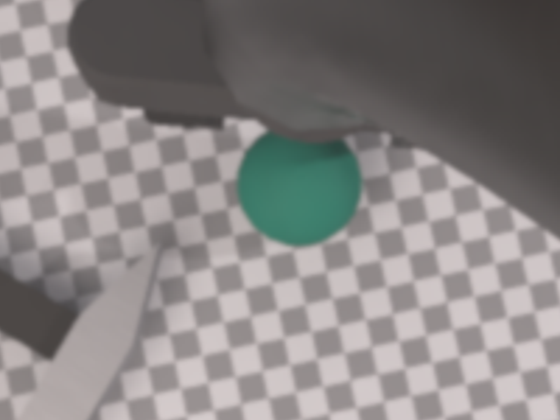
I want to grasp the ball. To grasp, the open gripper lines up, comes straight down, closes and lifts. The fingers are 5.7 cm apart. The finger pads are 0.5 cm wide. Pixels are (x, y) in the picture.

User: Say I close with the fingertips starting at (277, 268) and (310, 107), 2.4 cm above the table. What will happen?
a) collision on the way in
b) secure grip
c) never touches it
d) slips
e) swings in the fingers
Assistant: b
